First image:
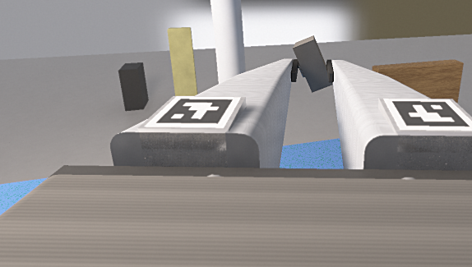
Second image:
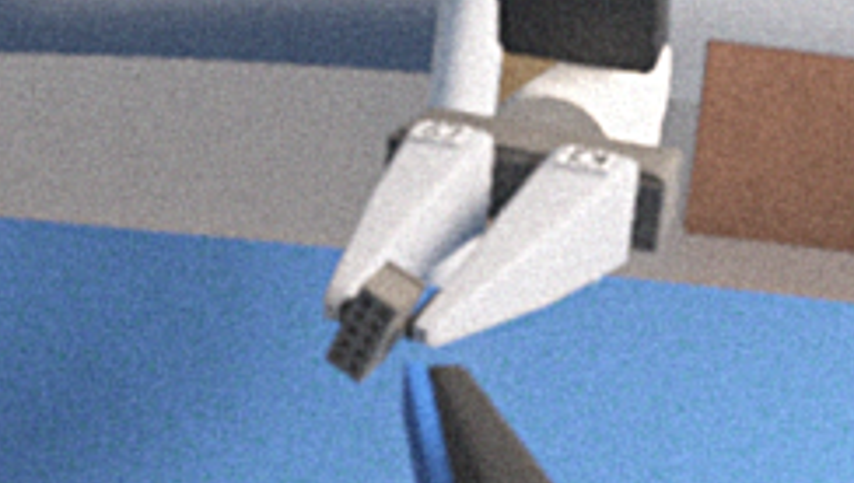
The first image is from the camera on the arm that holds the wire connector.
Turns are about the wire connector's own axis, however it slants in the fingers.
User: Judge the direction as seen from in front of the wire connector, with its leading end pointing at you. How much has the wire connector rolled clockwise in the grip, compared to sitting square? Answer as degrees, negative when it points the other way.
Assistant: +22.8
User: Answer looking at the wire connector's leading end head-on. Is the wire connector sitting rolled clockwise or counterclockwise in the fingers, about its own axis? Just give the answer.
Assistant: clockwise
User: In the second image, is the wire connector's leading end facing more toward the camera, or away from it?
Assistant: toward
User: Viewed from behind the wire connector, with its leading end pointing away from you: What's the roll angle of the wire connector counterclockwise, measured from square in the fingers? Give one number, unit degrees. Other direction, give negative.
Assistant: +22.8
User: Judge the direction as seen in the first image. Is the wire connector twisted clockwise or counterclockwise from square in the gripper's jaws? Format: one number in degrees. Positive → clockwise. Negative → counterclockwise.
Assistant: -22.8
